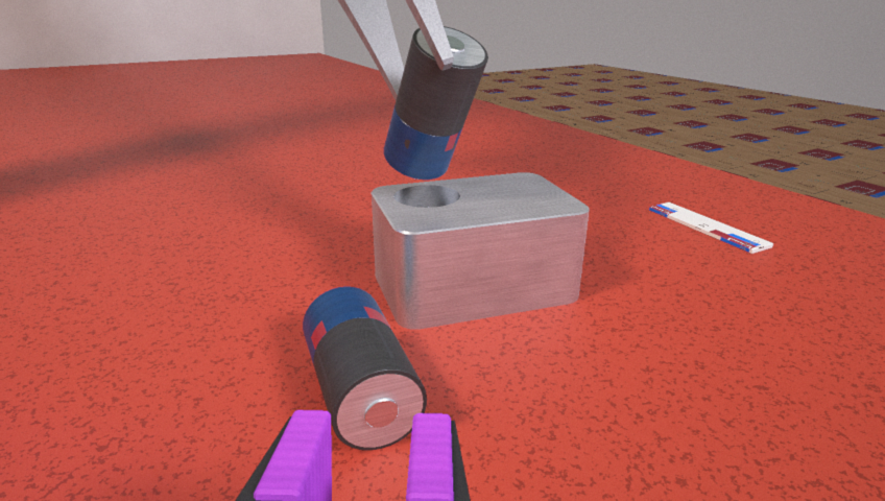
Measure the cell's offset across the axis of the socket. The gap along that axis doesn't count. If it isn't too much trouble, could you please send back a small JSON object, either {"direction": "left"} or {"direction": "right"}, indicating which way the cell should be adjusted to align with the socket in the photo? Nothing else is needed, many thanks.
{"direction": "right"}
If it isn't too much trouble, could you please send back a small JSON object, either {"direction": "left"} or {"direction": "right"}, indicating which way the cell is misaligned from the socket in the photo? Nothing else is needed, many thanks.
{"direction": "left"}
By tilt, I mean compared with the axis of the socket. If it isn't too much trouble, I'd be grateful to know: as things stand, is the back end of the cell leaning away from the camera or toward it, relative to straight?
Toward
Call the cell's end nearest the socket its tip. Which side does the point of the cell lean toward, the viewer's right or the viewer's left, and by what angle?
The viewer's left, 15°
